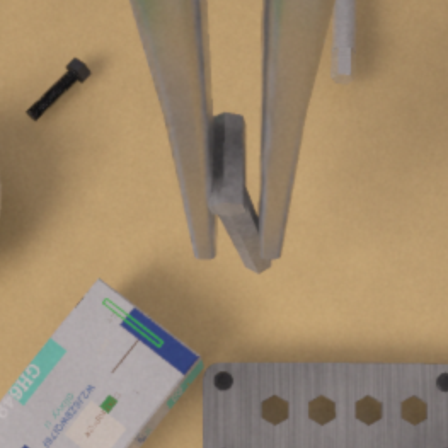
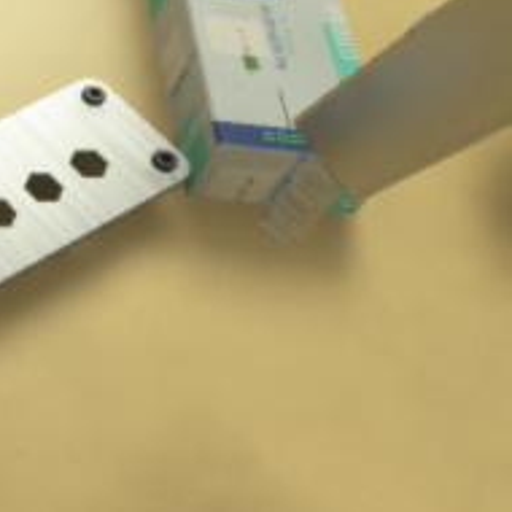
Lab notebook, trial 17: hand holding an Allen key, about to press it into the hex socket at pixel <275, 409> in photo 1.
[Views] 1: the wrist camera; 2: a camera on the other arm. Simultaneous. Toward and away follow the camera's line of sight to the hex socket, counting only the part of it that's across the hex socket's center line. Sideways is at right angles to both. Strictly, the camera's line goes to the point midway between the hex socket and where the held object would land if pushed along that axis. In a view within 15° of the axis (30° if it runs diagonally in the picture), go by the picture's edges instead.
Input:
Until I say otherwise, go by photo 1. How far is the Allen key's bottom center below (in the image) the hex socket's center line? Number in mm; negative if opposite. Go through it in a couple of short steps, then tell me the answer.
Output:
Bottom at (258, 260), hex socket at (275, 409)
Gap along the axis ≈ 17.4 mm
Pushed straight in, it lands at (258, 280)
Its miss has a component of 130.0 px toward the top of the picture
Scale that way ≈ 3.62 px/mm
Offset = 130.0 / 3.62 = 35.9 mm
=> -35.9

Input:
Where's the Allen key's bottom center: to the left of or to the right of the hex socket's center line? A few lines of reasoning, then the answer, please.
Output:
Bottom at (258, 260), hex socket at (275, 409)
Gap along the axis ≈ 17.4 mm
Pushed straight in, it lands at (258, 280)
Its miss has a component of 16.5 px to the left
Scale that way ≈ 3.71 px/mm
Offset = 16.5 / 3.71 = 4.4 mm
=> Left

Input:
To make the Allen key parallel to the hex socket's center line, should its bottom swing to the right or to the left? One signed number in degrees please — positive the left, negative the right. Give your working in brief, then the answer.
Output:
Bottom at (258, 260)
30 mm back along its center line: (240, 218)
If it were straight, that would be at (260, 216)
The difference has a component of 20.7 px to the left
At about 4.67 px/mm, that's 20.7 / 4.67 = 4.4 mm
Its rear end leans asin(4.4 / 30) = 8° that way, so its bottom points to the right
=> 8
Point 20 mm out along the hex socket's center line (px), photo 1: (278, 399)
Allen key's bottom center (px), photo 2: (277, 230)
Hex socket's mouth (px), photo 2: (88, 163)
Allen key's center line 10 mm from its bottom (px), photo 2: (308, 194)
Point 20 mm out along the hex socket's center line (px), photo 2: (122, 100)
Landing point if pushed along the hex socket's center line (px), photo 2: (237, 281)
